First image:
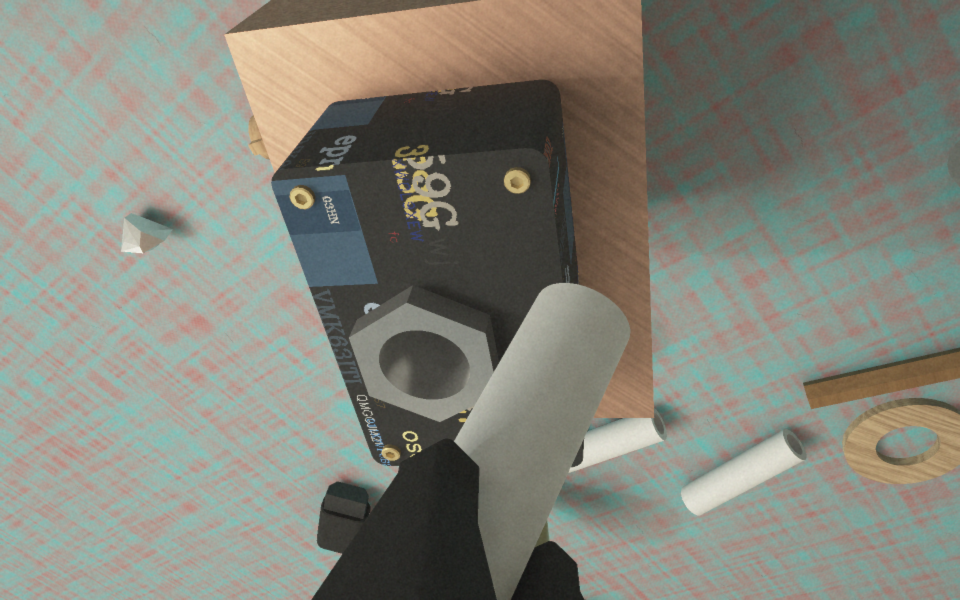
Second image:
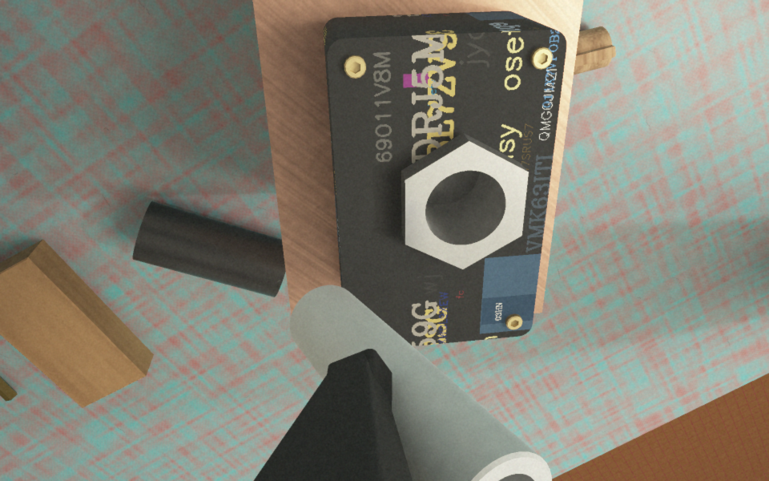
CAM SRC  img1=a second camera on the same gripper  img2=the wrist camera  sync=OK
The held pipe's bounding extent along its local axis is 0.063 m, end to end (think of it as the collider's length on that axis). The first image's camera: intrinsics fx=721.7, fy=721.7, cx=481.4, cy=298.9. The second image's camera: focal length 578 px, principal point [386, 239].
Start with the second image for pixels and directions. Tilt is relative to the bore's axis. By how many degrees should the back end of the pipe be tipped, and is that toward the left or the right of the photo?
22°, toward the left.

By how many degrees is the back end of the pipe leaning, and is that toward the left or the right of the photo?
22°, toward the right.

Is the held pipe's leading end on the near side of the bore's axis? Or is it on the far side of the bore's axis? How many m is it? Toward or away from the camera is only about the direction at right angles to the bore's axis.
0.0119 m to the far side

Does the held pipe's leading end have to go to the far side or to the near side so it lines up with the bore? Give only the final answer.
near side

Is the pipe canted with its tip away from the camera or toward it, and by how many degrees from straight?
Tip away from the camera, 6°

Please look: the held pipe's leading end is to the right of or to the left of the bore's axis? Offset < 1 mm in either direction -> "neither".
left

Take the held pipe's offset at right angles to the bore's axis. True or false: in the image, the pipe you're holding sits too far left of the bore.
True
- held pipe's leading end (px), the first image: [582, 319]
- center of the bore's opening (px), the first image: [424, 366]
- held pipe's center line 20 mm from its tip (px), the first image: [532, 416]
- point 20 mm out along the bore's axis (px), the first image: [400, 442]
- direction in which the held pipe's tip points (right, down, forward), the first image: [0.45, -0.70, 0.55]
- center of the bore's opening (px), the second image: [465, 209]
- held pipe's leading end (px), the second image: [325, 320]
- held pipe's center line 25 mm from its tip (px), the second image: [374, 372]
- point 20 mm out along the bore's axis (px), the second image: [490, 252]
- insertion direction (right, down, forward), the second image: [-0.12, -0.47, 0.87]
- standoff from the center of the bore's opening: 0.0109 m
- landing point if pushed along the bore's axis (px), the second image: [323, 292]
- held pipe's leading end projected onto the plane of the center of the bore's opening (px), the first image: [584, 280]

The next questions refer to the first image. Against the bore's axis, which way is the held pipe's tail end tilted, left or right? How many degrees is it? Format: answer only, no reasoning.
16° left
